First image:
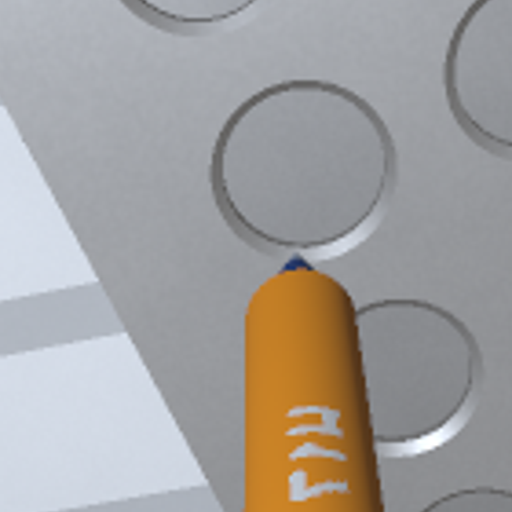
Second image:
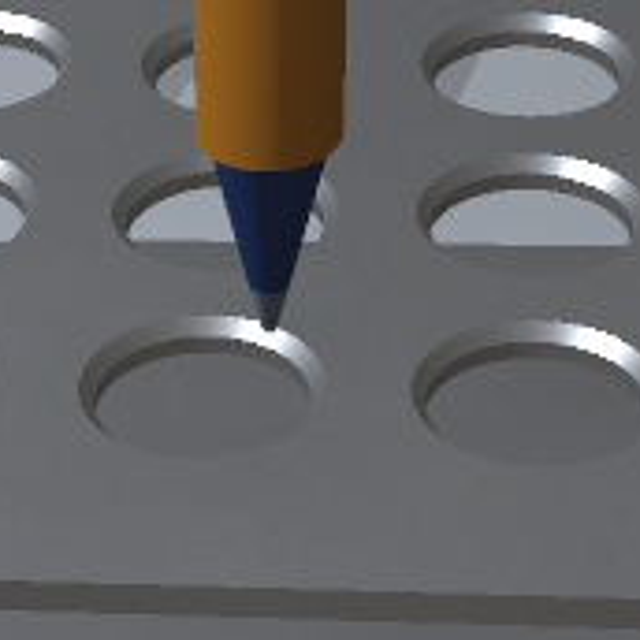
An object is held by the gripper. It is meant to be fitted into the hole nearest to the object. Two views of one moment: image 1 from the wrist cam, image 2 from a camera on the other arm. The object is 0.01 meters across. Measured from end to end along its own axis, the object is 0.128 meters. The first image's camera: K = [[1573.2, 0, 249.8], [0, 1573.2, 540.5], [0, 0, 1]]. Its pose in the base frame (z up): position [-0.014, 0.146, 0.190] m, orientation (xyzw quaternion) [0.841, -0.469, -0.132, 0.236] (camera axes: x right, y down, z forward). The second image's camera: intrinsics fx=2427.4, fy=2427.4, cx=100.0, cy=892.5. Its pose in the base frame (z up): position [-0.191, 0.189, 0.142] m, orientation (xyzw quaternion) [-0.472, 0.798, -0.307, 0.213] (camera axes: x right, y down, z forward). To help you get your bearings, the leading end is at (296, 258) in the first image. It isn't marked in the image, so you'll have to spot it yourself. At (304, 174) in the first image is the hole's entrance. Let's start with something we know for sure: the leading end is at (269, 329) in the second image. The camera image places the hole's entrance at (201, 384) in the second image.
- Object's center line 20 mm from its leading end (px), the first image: (302, 342)
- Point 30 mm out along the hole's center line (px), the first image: (314, 288)
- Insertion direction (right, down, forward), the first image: [0.00, -0.52, 0.85]
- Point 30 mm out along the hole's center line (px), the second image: (193, 6)
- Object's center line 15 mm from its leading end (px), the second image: (269, 140)
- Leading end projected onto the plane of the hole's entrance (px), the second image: (269, 411)
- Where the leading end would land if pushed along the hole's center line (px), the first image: (294, 233)

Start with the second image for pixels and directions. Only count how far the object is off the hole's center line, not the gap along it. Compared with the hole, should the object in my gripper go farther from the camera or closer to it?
It should go farther from the camera.

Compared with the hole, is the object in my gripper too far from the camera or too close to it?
It's too close to the camera.

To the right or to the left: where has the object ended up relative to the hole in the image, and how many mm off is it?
To the right, 5 mm

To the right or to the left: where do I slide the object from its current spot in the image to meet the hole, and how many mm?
To the left, 5 mm
